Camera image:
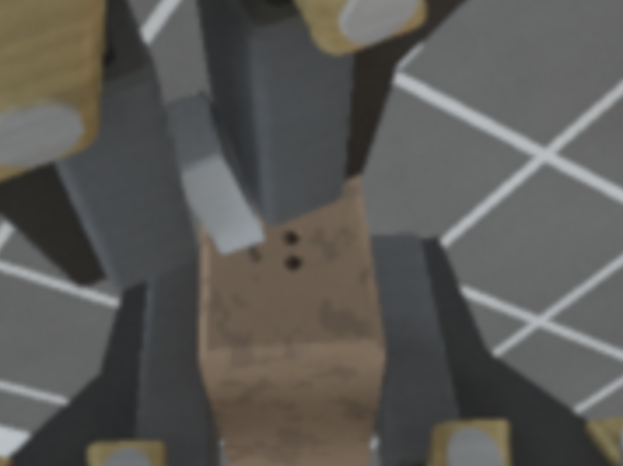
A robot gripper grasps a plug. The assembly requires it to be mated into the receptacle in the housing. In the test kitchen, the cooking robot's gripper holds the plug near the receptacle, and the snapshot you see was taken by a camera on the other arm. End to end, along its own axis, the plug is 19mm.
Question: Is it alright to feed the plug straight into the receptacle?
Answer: No. Tilt the plug's rear end 10 degrees to the right and 4 degrees further from the camera, pivoting on its tip. Twist it 12 degrees clockwise, as seen from its rear end. Move the plug 3.6 mm to the right and 2.4 mm further from the camera. Then slide it straight in.
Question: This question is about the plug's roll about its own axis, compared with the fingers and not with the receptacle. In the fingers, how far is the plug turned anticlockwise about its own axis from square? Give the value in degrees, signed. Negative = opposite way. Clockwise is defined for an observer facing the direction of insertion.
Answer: -9
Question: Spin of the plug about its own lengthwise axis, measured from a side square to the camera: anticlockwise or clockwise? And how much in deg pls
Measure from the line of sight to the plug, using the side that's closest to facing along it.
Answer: Clockwise, 13 degrees
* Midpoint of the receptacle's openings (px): (292, 249)
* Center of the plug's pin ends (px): (252, 244)
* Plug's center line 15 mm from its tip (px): (204, 158)
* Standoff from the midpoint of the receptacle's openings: 5.9 mm
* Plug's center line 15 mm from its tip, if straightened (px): (239, 143)
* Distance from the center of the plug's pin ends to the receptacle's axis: 4.3 mm
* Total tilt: 11 degrees
